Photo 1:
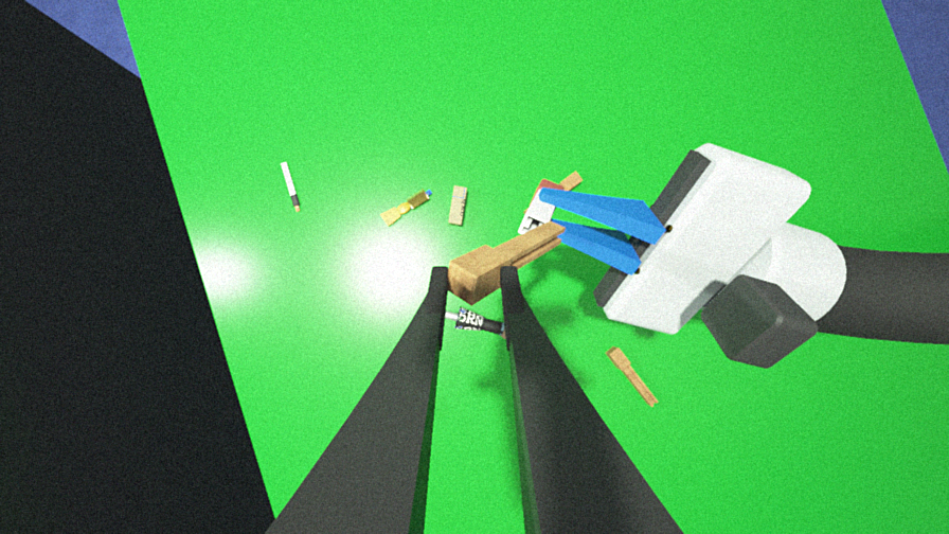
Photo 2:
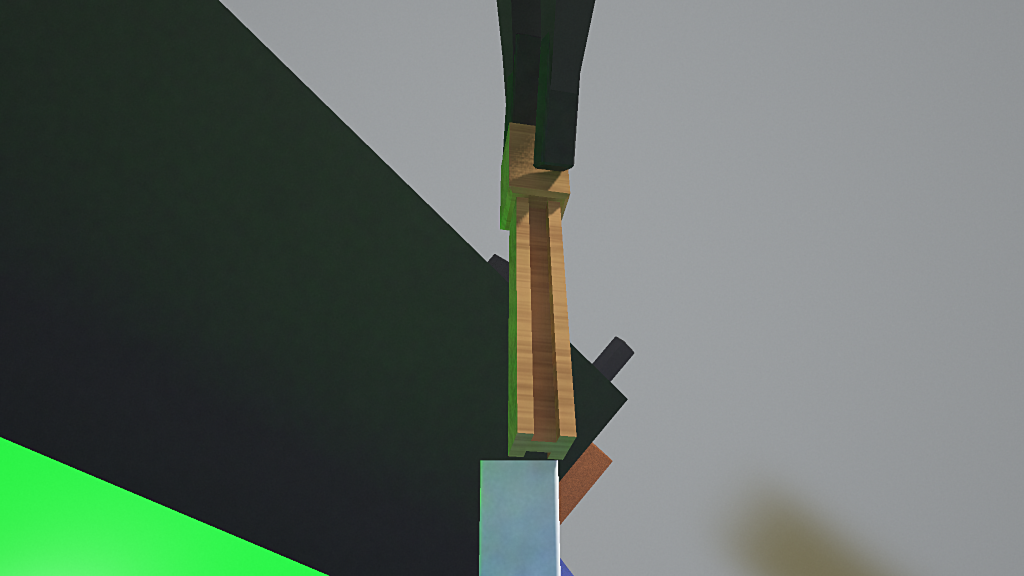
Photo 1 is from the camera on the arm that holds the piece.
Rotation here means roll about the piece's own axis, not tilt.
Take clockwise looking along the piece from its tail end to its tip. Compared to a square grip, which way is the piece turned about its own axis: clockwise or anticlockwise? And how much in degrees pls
Clockwise, 12°
